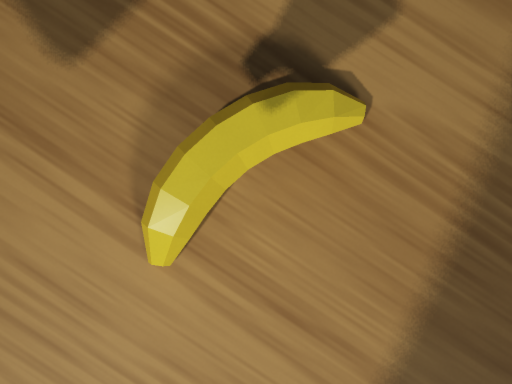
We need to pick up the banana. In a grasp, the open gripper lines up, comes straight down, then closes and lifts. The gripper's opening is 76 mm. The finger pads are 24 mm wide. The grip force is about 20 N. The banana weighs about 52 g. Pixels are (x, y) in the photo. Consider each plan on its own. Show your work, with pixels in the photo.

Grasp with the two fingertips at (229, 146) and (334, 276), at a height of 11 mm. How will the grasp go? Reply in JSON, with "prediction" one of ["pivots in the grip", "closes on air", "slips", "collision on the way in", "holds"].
Way in: a finger hits the banana at (228, 141).
Answer: {"prediction": "collision on the way in"}

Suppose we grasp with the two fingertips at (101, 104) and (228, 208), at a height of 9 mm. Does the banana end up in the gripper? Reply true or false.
Way in: clear.
The fingers overlap it by 17 mm from their tips.
Width at the pads: 32 mm
Once gripped, the pads press on it head-on.
Weight: about 52 g
Center of mass: (236, 153), 24 mm horizontally from the middle of where it's gripped
The pads can hold that.
Answer: true

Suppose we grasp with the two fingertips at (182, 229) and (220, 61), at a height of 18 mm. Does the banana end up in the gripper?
Way in: a finger hits the banana at (176, 229).
Answer: No
